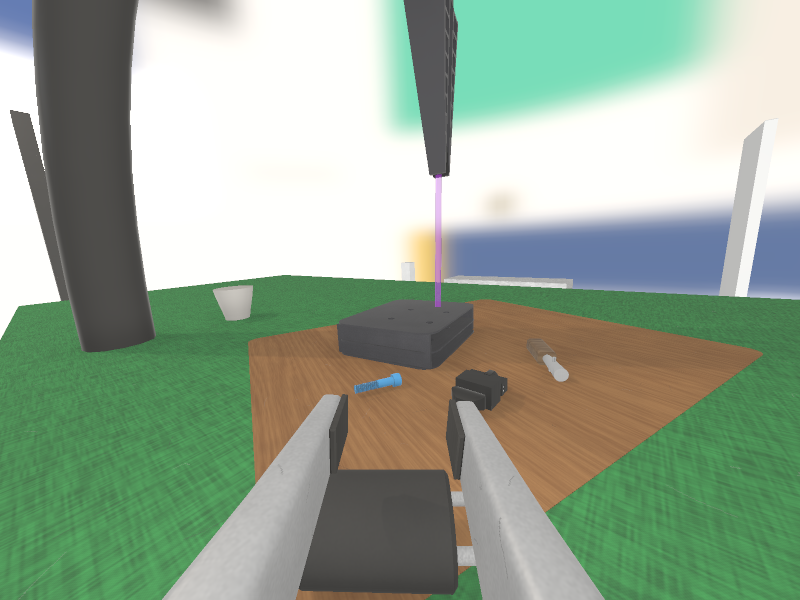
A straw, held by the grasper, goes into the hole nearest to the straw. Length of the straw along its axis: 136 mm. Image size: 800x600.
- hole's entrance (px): (429, 322)
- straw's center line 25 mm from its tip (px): (438, 278)
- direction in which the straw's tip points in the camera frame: [0.02, 0.99, 0.15]
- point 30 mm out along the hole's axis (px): (428, 290)
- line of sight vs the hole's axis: 75 degrees
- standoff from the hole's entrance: 15 mm
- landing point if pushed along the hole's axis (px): (438, 322)

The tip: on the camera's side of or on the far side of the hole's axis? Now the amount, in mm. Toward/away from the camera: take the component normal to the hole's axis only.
Can't tell exactly from this view: probably between 4 mm to the camera's side and 10 mm to the far side. I'd look again from closer, or from another side.

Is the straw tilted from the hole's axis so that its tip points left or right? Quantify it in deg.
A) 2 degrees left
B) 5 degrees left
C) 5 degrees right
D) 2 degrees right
A

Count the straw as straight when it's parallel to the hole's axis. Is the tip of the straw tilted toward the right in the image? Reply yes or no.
no
